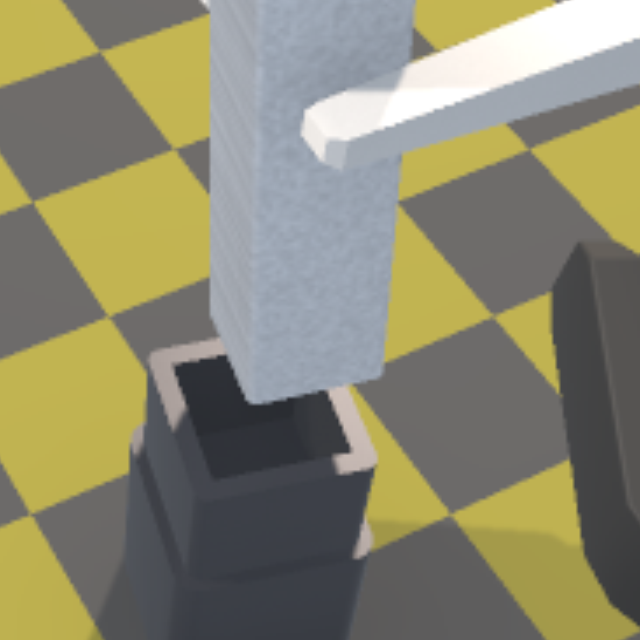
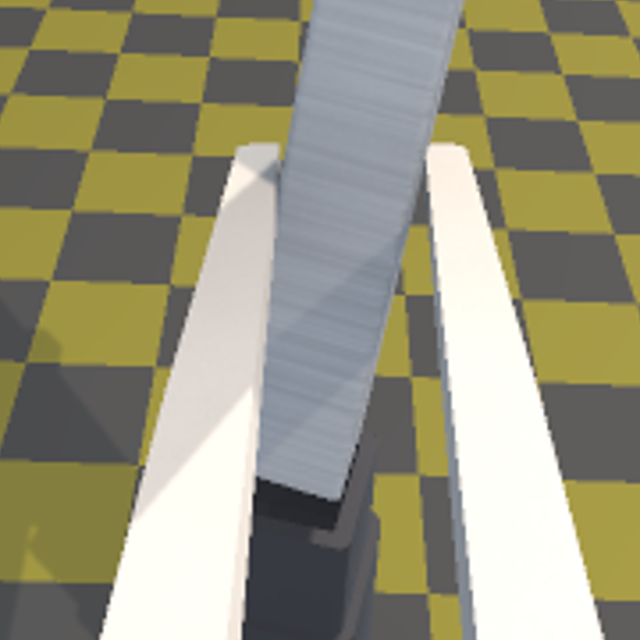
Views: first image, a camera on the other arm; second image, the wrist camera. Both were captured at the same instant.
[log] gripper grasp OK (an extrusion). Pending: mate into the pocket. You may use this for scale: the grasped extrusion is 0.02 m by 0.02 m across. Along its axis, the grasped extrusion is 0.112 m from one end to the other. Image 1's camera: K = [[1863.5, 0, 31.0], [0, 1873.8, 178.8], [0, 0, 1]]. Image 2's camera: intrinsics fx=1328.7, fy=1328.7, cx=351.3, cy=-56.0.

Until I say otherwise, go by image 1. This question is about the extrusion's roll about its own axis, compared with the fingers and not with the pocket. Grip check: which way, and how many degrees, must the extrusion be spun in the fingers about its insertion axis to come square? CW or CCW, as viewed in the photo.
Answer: CCW 13°
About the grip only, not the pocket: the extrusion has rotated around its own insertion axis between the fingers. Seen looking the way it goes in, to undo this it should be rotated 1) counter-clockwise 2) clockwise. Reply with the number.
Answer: 1
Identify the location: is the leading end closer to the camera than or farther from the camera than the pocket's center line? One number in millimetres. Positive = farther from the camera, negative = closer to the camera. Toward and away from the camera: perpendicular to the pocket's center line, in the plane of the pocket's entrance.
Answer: 3.5
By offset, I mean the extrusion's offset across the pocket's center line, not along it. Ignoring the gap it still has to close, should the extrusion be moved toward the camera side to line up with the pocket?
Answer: Yes
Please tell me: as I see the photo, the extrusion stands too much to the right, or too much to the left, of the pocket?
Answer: Too much to the right
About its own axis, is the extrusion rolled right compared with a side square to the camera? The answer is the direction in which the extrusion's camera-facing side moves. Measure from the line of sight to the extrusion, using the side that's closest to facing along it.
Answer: Yes
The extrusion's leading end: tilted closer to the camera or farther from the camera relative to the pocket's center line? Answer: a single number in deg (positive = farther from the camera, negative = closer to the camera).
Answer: -5
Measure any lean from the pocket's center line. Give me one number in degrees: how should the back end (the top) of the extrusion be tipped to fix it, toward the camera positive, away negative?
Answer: +5°
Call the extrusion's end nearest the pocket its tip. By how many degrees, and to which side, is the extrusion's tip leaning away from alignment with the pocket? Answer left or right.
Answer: 4 degrees, right
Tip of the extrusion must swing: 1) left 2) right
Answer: 1
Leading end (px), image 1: (294, 341)
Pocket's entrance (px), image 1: (260, 407)
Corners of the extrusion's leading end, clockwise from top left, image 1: (207, 307), (337, 280), (386, 376), (249, 406)
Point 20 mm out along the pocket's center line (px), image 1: (272, 321)
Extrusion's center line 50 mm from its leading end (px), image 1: (306, 62)
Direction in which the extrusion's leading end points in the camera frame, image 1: [0.06, 0.75, 0.66]
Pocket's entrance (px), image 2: (290, 473)
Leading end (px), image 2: (296, 442)
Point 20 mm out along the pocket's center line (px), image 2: (295, 387)
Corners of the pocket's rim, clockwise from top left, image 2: (250, 420), (360, 443), (334, 532), (216, 505)
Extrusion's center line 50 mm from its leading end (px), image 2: (347, 203)
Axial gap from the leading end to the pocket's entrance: 12.2 mm
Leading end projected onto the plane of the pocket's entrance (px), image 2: (293, 494)
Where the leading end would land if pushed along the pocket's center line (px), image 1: (286, 392)
